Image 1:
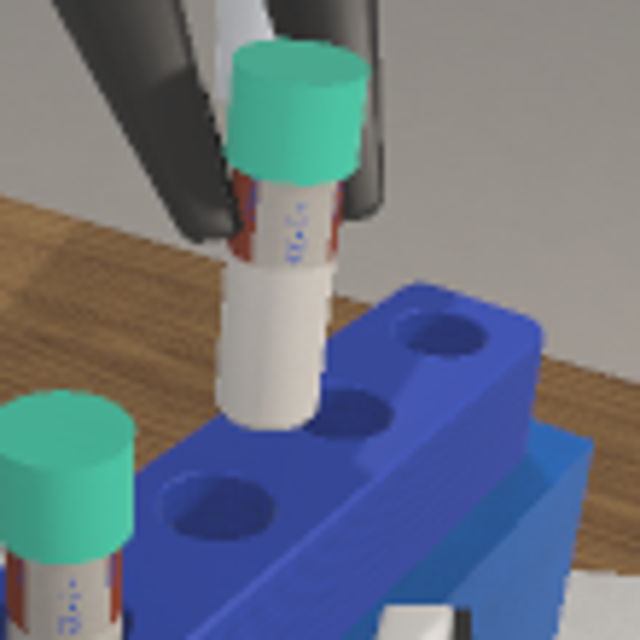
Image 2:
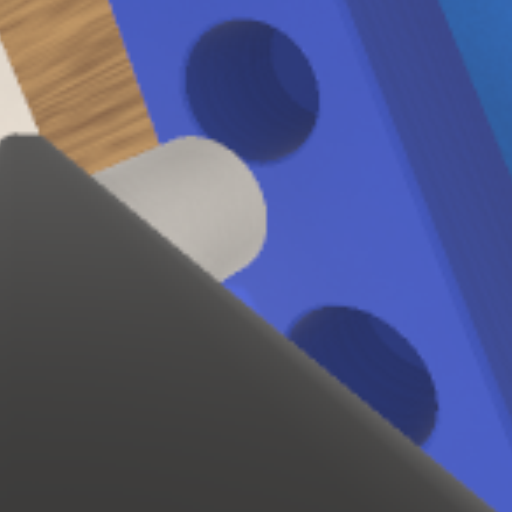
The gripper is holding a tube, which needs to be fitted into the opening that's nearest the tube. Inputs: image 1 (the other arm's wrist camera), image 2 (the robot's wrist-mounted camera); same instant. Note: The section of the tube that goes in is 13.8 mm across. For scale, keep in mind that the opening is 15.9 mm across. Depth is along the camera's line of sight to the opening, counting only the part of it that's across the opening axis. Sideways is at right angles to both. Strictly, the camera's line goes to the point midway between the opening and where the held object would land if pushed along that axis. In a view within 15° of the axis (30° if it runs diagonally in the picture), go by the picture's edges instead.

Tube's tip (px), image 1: (265, 406)

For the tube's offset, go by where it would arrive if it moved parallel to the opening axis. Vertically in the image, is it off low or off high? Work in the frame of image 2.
Low

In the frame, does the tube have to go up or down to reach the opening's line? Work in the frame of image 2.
It has to go up in the frame.
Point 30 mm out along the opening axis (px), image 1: (226, 306)
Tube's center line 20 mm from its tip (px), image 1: (278, 273)
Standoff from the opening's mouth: 11.9 mm
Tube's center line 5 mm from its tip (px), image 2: (180, 216)
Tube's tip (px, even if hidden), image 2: (208, 201)
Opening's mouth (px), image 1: (216, 504)
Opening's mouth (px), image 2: (246, 90)
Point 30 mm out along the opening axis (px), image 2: (79, 159)
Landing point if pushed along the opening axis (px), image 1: (260, 480)

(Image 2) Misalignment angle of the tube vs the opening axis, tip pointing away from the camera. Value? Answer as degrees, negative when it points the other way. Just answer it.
-2
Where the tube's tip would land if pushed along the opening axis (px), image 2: (264, 170)

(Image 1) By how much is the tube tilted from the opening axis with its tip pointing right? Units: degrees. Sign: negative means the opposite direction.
-1
